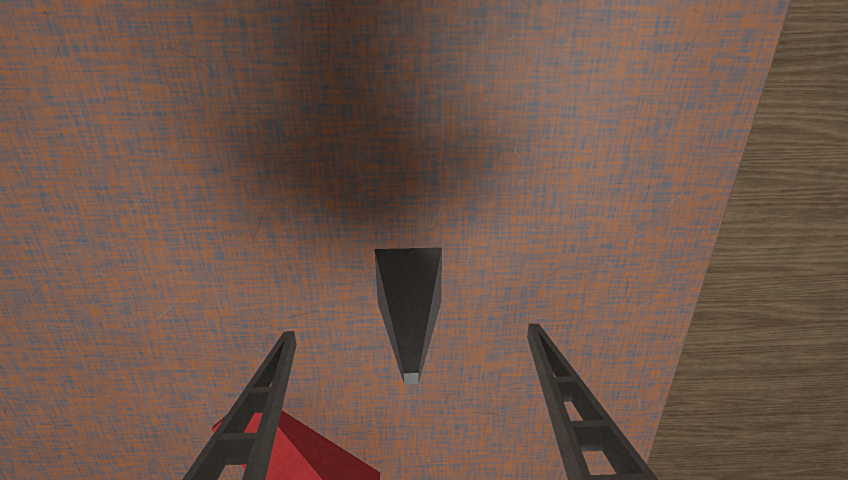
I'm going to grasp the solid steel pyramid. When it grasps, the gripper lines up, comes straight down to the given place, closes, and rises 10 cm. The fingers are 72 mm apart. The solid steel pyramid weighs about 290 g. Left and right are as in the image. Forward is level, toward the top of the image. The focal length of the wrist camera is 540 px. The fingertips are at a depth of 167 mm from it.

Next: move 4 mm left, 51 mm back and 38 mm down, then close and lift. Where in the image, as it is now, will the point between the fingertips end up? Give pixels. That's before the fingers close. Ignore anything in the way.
[402, 370]

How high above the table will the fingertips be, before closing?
71 mm

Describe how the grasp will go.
It's held firmly, and lifts cleanly.
